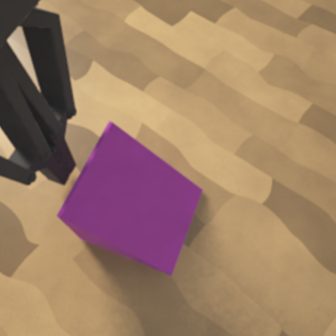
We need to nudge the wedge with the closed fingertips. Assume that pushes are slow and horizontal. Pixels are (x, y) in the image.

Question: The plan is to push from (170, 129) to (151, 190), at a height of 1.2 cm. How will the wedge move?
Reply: It slides, and turns clockwise by about 10° (seen from above).

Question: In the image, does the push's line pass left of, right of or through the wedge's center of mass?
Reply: Right of it

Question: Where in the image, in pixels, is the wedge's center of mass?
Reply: (128, 200)
